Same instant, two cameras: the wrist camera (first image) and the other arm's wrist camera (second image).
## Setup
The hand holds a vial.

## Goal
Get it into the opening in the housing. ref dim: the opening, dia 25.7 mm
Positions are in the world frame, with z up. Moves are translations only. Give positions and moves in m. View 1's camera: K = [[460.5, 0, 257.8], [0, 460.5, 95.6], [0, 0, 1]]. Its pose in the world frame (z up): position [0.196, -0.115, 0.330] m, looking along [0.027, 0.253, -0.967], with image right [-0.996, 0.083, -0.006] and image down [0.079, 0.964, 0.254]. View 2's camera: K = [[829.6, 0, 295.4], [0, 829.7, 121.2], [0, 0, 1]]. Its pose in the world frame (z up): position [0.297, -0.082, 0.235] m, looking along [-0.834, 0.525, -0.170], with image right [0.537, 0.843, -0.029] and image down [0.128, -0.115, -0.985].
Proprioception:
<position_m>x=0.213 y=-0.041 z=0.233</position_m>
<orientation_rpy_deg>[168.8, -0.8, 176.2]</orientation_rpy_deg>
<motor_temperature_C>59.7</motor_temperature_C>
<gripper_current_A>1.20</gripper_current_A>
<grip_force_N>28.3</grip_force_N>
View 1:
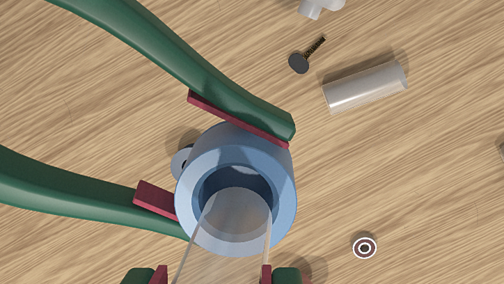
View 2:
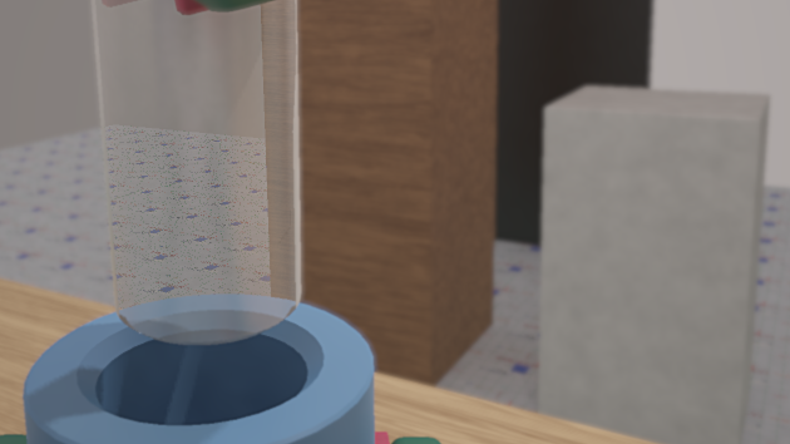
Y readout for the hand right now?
-0.041 m
